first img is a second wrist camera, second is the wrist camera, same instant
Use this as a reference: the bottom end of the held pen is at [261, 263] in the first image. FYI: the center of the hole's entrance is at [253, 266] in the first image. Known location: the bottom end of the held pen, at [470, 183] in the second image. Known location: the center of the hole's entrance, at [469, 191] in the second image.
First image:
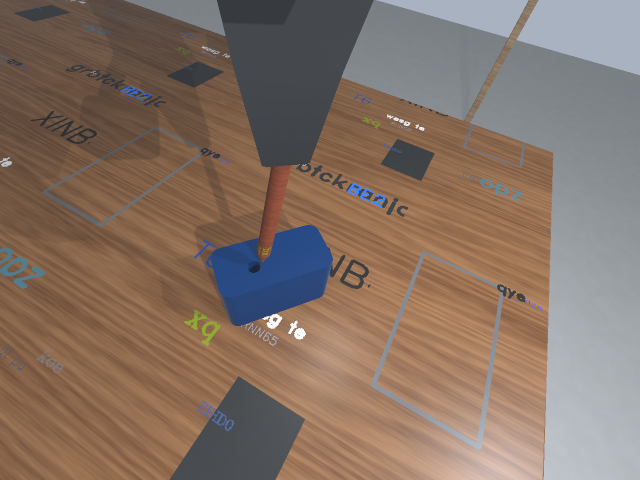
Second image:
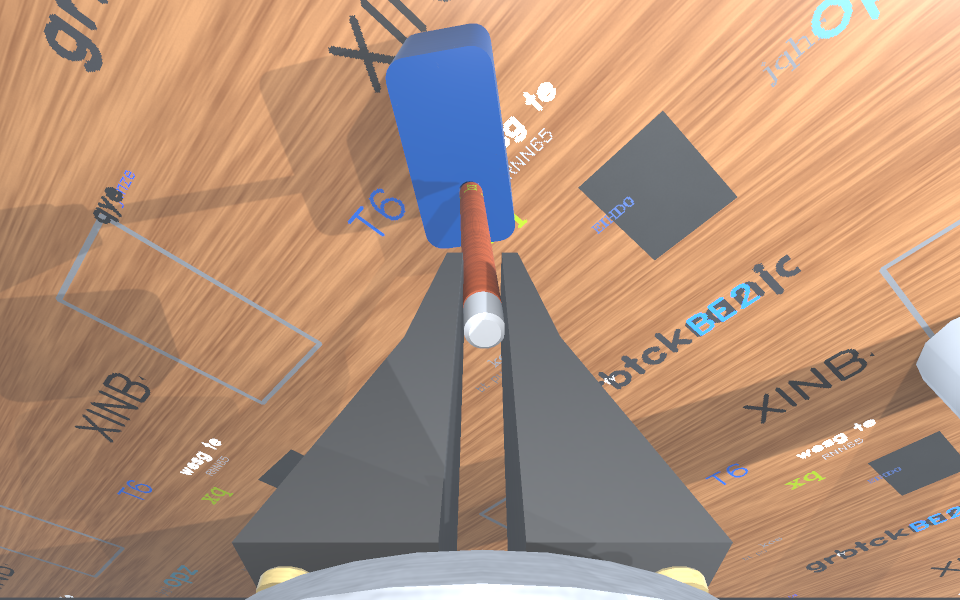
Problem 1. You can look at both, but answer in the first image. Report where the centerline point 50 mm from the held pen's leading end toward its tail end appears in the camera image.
[271, 211]

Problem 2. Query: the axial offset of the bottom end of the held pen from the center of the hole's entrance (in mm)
3.6 mm

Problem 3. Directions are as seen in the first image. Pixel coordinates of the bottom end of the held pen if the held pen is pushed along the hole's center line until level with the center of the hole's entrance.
[261, 266]

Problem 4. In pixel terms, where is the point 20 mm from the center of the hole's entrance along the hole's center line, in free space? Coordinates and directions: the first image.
[251, 248]

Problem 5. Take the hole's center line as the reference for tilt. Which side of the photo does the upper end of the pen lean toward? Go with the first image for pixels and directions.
The right.

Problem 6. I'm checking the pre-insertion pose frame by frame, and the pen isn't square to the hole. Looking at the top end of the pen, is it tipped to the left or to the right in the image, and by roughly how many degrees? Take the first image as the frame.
To the right, about 9°

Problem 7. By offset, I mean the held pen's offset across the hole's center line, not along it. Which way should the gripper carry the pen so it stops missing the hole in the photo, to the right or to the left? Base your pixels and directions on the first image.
It should carry it to the left.

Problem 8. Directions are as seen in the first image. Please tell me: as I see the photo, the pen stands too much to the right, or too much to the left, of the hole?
Too much to the right

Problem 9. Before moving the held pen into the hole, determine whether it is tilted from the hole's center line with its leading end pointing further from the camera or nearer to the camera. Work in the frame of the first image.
further

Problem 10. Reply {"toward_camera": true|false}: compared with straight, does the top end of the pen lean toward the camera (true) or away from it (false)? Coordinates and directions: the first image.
{"toward_camera": true}

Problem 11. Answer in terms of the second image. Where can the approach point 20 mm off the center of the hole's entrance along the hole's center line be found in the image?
[468, 215]

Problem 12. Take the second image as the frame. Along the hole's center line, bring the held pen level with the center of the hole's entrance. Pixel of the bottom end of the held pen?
[470, 180]

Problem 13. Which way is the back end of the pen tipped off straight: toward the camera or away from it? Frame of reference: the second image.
The back end is tipped toward the camera.

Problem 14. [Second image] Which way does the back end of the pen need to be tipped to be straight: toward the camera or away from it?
The back end needs to be tipped away from the camera.
